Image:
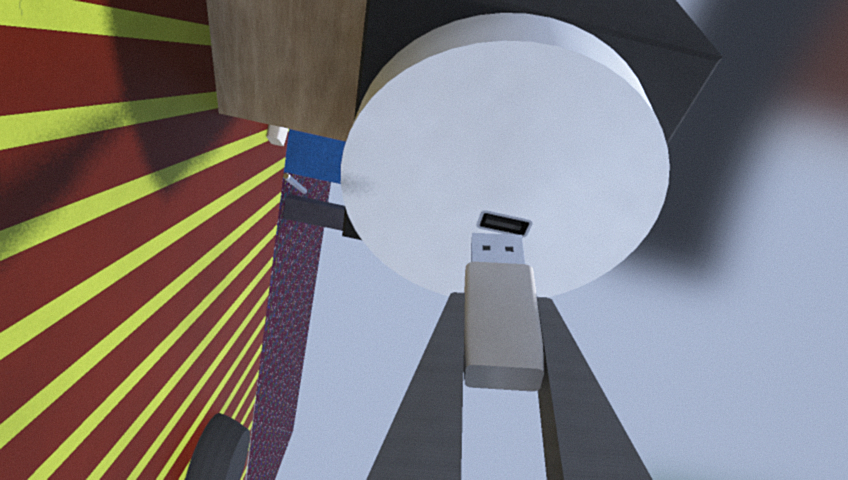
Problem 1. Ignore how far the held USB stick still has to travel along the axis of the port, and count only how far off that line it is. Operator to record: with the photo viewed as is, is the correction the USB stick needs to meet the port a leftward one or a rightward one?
Rightward
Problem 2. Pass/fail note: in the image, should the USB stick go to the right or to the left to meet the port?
To the right
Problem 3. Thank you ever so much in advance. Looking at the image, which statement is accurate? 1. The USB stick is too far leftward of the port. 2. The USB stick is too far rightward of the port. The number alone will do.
1
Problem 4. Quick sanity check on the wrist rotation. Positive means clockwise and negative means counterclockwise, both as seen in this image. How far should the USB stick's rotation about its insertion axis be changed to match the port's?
11°
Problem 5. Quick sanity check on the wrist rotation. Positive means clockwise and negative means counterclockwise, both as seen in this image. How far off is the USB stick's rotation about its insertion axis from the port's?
-11°
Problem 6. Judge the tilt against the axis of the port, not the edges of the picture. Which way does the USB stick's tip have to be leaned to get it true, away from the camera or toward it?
Toward
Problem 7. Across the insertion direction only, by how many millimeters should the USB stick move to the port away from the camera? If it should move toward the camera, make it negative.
+4.9 mm
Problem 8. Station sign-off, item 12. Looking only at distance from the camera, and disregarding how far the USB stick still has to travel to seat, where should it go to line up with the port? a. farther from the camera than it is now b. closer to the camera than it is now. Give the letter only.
a
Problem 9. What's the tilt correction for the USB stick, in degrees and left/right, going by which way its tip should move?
2° right
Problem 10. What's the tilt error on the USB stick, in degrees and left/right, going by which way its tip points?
2° left
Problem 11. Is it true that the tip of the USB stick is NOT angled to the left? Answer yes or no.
no
